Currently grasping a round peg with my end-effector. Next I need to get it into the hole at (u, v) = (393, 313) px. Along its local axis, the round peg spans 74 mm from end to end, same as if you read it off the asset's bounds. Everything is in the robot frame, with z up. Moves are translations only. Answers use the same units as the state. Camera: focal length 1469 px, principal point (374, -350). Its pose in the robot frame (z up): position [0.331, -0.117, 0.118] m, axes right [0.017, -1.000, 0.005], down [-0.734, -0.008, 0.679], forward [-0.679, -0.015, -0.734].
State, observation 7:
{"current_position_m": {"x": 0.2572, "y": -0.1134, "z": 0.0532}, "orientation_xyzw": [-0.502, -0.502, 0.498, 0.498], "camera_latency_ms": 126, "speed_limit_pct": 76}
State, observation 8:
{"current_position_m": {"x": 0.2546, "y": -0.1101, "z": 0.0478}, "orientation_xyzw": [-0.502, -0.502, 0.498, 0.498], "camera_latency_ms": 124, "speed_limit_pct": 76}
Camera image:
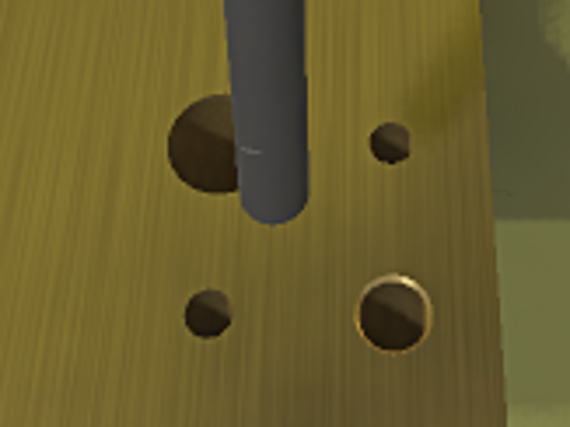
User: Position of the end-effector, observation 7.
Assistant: {"x": 0.2572, "y": -0.1134, "z": 0.0532}

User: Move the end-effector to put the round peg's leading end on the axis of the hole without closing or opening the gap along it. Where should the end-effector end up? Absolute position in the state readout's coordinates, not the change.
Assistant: {"x": 0.2546, "y": -0.1222, "z": 0.0463}

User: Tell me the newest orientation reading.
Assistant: [-0.502, -0.502, 0.498, 0.498]
